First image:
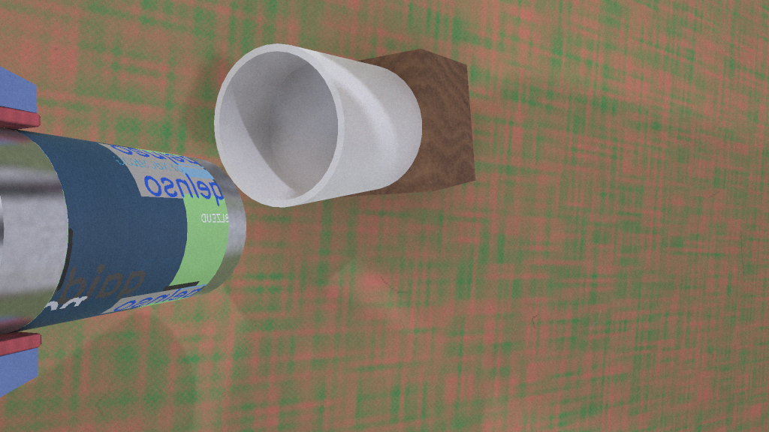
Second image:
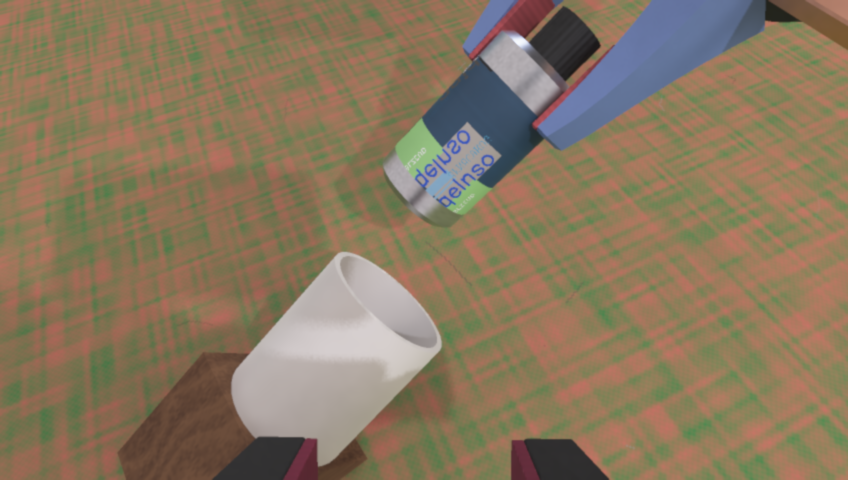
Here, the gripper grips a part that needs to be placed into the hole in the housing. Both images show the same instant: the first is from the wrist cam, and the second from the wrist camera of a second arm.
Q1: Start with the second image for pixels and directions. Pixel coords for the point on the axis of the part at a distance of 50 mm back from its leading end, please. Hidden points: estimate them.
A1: (545, 63)
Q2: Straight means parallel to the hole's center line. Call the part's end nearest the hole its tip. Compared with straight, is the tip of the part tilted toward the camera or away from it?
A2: The tip is tilted 10° away from the camera.
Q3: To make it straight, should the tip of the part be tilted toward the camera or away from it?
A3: The tip should be tilted 10° toward the camera.
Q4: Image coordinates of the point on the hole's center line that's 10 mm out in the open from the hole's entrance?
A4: (414, 273)
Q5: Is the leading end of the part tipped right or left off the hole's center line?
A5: Left
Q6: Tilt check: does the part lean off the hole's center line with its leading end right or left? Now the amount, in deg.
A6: Left, 3°
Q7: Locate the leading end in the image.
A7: (414, 196)
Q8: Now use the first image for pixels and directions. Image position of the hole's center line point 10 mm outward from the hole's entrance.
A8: (246, 126)
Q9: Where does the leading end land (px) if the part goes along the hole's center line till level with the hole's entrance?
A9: (268, 211)
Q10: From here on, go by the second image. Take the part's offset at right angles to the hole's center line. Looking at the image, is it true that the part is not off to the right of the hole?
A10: Yes
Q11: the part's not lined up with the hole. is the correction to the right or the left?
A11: to the right
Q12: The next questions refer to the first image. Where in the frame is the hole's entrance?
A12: (275, 127)
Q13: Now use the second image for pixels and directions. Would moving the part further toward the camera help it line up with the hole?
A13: Yes
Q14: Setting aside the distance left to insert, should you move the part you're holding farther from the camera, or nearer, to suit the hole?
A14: Nearer
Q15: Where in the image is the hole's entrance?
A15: (390, 300)
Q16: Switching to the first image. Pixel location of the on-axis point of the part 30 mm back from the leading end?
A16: (59, 229)
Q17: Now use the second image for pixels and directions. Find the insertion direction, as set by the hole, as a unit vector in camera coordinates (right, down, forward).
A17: [-0.67, 0.73, 0.17]
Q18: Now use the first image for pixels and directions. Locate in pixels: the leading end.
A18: (194, 226)
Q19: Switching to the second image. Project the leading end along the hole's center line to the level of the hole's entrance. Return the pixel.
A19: (362, 255)
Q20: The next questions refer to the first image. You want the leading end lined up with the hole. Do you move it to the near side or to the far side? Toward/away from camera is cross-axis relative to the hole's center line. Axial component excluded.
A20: Near side
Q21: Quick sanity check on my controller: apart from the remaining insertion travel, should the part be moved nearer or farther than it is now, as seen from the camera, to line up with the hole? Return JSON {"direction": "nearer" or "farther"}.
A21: {"direction": "nearer"}
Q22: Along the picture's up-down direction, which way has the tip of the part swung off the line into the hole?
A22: Downward
